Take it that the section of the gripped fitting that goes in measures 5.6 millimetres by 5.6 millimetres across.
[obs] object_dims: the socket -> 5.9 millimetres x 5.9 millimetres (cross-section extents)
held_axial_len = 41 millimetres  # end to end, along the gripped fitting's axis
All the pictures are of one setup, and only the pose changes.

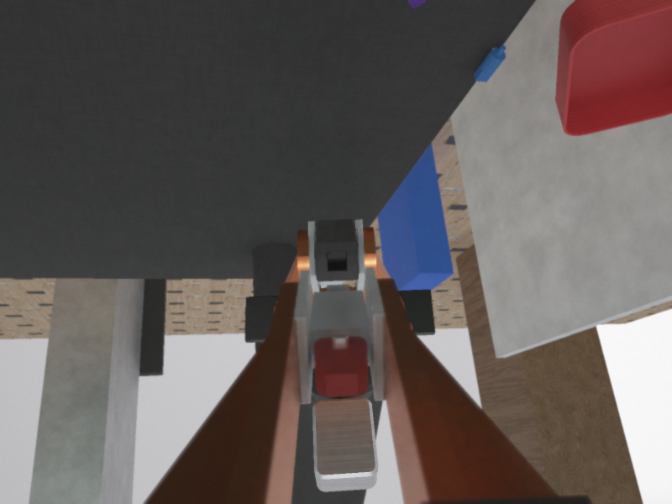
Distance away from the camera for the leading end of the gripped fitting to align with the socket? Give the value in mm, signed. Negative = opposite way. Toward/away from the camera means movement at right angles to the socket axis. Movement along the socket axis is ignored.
0

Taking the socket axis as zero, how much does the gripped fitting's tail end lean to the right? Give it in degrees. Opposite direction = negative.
0

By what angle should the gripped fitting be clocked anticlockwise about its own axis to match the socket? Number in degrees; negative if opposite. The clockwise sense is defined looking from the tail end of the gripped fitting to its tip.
0

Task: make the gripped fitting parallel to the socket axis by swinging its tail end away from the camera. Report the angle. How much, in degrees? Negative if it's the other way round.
0
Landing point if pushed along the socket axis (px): (336, 261)
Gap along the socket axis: 24 mm

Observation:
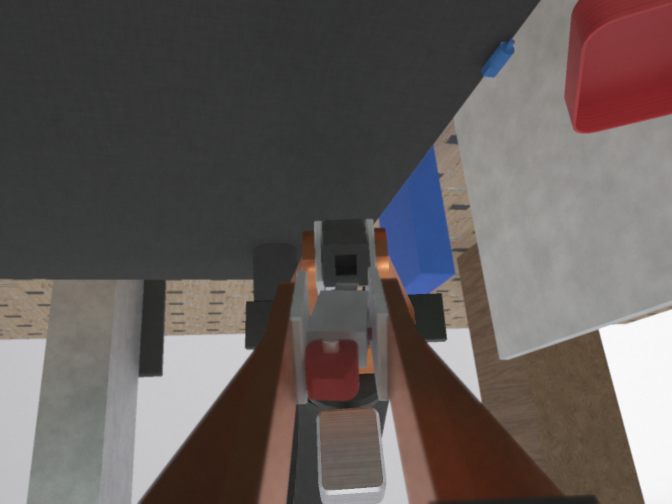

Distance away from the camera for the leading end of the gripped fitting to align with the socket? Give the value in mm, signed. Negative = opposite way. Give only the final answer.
-3

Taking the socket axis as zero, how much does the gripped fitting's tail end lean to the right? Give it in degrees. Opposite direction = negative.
-7

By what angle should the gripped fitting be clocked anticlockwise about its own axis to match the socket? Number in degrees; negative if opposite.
0

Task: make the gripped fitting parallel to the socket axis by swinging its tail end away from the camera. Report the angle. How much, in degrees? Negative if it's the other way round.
-2
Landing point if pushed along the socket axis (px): (346, 276)
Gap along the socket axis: 11 mm

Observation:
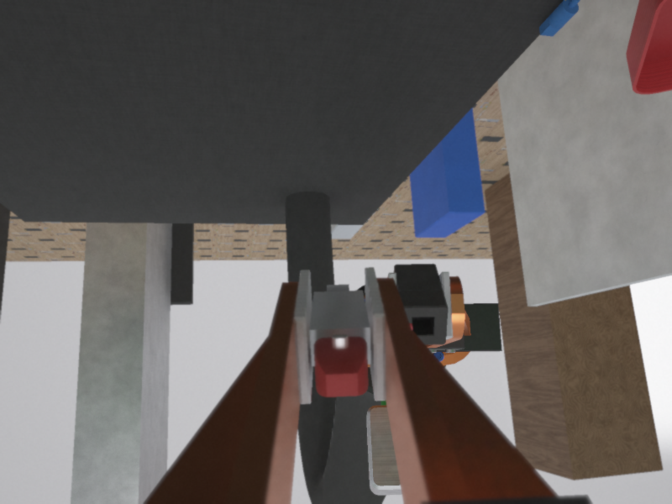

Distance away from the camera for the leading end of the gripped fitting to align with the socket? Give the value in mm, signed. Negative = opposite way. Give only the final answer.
14

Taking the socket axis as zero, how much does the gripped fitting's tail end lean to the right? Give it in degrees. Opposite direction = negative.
3

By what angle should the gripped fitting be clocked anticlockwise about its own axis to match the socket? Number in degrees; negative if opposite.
0

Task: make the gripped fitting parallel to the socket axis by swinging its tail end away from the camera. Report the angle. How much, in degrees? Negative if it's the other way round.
8
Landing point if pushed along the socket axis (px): (338, 287)
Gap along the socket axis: 3 mm

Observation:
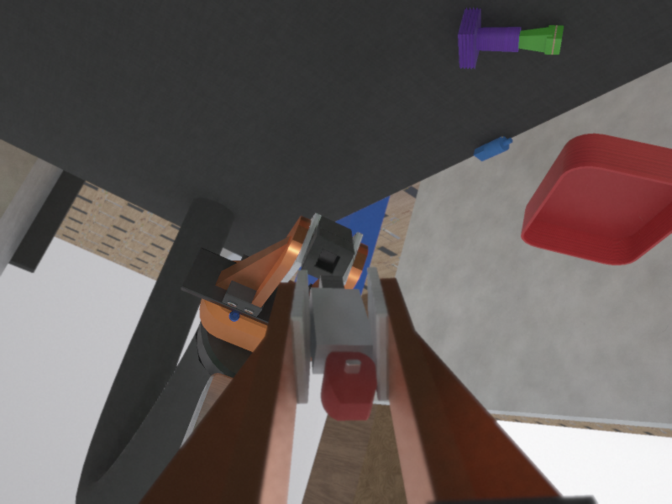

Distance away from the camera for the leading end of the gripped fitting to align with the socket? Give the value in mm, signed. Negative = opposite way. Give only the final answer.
4

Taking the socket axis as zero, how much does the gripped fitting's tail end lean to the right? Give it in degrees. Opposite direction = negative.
6

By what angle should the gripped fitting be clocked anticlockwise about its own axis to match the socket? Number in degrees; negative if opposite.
-19

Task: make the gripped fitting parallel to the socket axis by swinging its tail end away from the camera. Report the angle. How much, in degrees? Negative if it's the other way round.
-14
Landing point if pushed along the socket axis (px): (329, 249)
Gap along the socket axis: 27 mm

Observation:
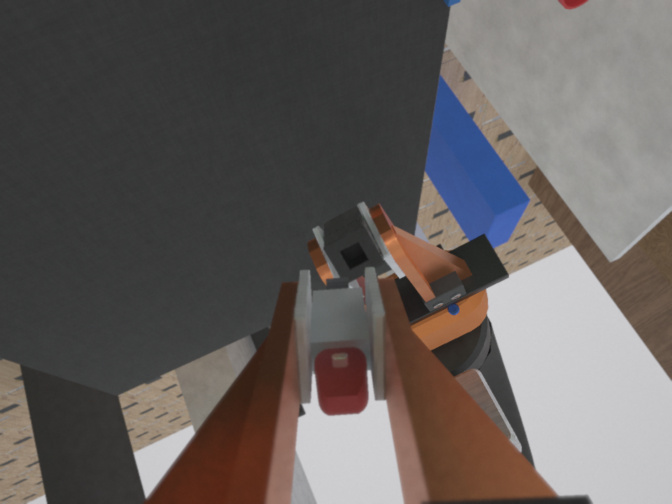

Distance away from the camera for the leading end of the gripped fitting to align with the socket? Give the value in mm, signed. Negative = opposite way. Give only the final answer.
-4

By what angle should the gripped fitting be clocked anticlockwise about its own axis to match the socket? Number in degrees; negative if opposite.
25

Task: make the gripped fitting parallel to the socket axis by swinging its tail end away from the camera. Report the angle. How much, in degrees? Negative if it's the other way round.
-10
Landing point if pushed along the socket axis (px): (337, 269)
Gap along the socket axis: 12 mm

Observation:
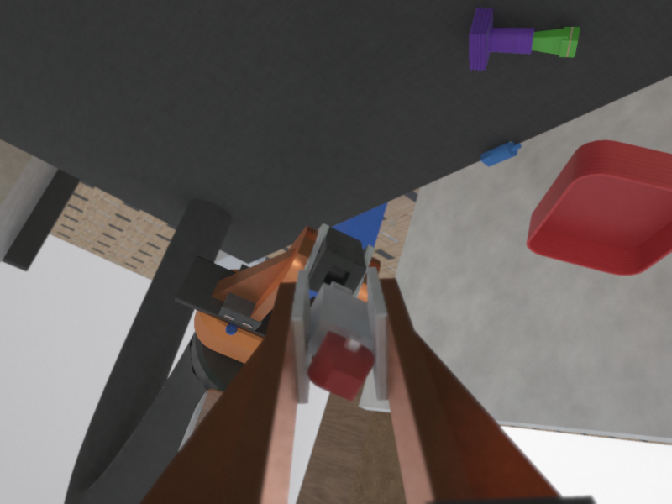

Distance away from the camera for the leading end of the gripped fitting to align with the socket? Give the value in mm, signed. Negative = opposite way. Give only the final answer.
0

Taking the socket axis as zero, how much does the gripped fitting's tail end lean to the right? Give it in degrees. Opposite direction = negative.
0

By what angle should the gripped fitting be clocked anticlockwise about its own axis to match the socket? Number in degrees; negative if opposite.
0

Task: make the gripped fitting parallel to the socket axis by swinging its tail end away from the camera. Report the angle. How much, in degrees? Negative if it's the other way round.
0
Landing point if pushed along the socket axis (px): (336, 277)
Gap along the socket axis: 11 mm
